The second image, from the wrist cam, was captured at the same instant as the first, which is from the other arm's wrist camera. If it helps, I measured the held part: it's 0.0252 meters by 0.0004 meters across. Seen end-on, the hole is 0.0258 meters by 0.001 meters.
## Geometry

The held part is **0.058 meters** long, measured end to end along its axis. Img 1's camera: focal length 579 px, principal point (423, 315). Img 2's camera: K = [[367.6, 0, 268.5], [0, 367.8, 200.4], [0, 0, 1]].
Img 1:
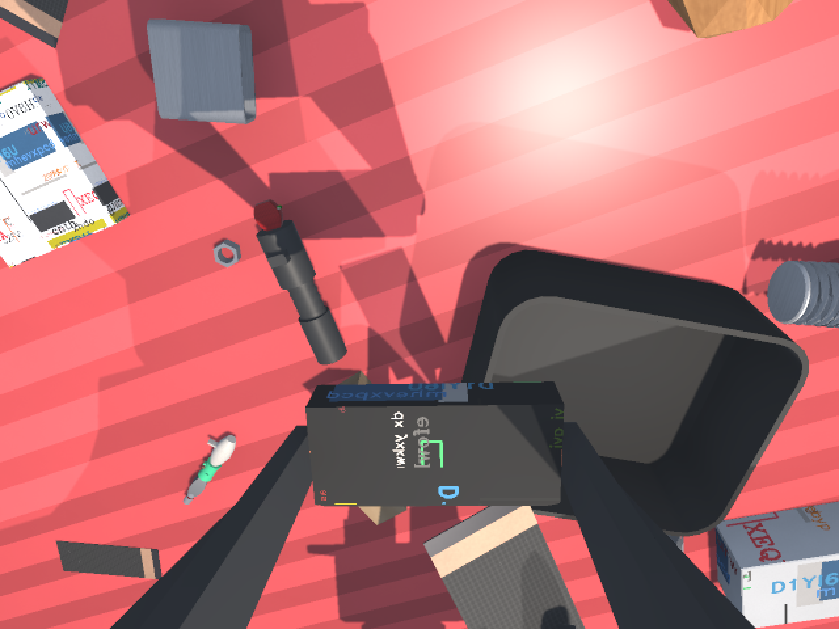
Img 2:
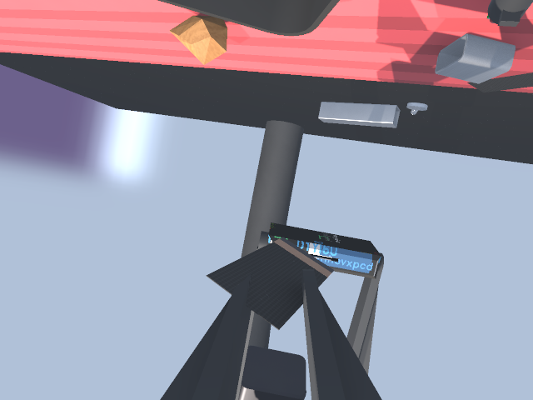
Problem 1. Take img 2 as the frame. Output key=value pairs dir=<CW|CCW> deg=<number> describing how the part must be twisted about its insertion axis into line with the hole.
dir=CCW deg=16
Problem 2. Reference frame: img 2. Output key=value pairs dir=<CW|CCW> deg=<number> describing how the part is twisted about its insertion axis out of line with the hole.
dir=CW deg=16
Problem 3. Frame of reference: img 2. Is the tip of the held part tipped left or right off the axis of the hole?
Right
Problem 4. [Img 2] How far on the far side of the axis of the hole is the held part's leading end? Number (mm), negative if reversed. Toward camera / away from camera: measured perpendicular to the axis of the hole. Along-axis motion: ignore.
-3.4
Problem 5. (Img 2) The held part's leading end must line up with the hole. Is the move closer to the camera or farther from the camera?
Farther
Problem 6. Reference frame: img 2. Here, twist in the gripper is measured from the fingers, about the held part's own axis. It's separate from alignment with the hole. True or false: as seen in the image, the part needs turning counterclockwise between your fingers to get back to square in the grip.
True
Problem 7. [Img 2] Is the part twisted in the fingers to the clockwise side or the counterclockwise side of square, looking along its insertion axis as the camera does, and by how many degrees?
the clockwise side, 29 degrees
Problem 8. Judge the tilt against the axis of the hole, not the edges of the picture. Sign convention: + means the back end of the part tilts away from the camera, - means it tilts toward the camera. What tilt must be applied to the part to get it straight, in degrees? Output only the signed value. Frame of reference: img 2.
+9
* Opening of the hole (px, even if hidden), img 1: (465, 494)
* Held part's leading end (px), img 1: (473, 515)
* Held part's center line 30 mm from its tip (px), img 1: (521, 614)
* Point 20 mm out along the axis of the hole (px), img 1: (466, 571)
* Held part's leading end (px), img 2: (307, 253)
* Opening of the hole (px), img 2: (309, 254)
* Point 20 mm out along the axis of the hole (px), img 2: (312, 272)
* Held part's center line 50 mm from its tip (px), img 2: (253, 292)
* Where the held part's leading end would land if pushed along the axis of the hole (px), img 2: (306, 247)
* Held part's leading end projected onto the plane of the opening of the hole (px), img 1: (472, 486)
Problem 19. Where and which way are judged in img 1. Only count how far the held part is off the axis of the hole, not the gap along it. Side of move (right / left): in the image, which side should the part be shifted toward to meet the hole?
Left
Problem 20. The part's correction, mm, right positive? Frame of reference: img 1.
-1.5 mm
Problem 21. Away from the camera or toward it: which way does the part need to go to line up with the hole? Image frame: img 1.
toward
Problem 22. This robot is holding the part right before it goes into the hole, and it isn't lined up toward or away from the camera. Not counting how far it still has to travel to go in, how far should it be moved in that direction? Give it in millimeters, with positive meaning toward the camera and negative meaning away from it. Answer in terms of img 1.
+3.1 mm
